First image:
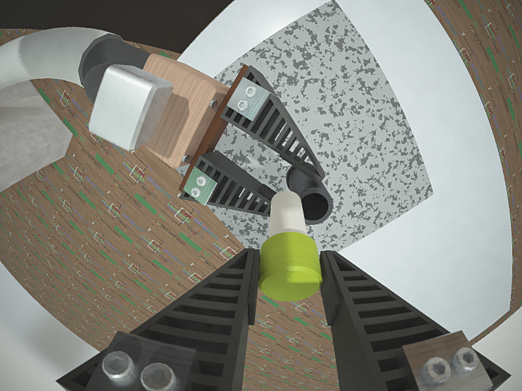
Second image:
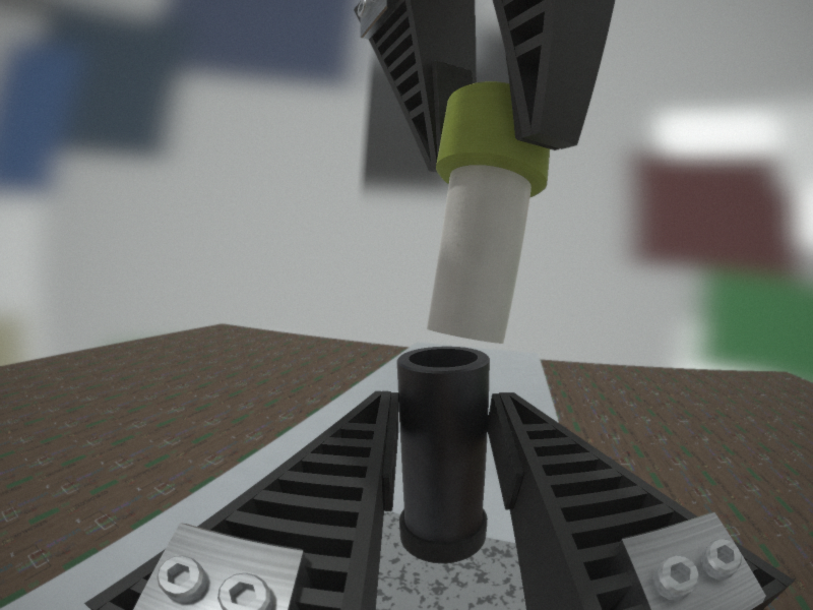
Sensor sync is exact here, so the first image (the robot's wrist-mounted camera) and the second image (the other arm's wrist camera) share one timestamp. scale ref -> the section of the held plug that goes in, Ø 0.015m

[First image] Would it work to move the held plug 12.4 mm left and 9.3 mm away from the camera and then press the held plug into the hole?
Not yet. That move goes the wrong way. Tilt the held plug's back end 4 deg right and 14 deg toward the camera, pivoting on its tip. Shift the held plug 12.4 mm right and 9.3 mm away from the camera. Then guide it straight in.

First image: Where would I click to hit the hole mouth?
(313, 207)

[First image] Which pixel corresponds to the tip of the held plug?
(286, 203)

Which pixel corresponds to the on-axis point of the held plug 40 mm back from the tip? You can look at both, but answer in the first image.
(290, 275)

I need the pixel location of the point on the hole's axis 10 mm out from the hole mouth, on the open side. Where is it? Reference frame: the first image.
(316, 215)

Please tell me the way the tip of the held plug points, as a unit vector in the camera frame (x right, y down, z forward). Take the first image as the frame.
[0.05, -0.58, 0.81]

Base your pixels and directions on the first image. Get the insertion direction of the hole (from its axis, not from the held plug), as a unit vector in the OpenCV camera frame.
[0.05, -0.36, 0.93]

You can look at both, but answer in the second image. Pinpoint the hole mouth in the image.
(443, 357)

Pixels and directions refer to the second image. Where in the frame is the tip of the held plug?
(465, 335)

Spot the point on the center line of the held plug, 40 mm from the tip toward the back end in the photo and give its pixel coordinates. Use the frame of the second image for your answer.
(497, 130)

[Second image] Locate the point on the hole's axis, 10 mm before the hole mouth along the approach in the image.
(442, 312)

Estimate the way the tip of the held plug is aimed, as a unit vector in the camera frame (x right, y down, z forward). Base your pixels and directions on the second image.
[-0.18, 0.98, 0.00]

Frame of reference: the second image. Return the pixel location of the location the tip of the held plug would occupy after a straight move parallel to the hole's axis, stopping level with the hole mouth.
(465, 379)

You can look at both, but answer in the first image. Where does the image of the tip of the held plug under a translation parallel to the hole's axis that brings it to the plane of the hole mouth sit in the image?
(285, 196)

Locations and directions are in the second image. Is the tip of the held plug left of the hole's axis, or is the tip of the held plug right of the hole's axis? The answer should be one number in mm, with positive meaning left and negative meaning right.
-4.4

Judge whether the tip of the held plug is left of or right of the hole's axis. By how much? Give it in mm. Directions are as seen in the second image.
right, 4.4 mm
